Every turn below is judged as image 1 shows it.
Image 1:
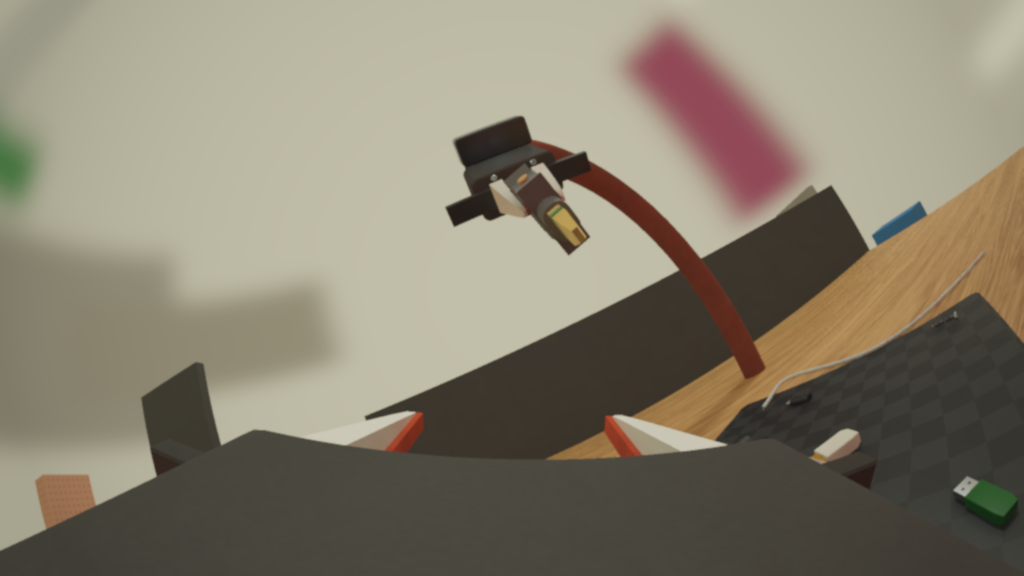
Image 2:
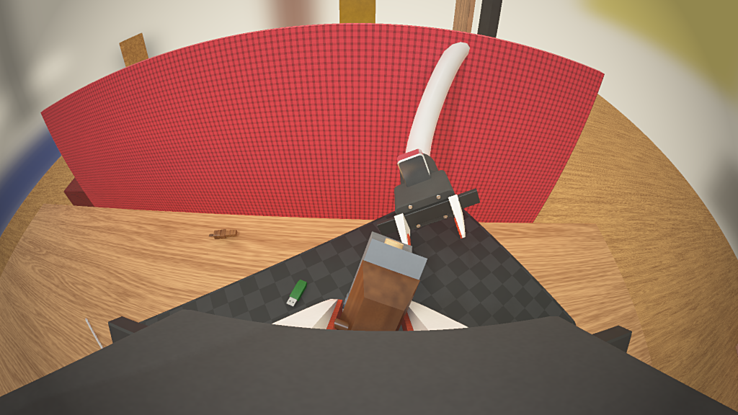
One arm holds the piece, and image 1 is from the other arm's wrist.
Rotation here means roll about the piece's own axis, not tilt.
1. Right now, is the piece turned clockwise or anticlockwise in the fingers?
Anticlockwise
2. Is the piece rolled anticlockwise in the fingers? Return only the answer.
Yes
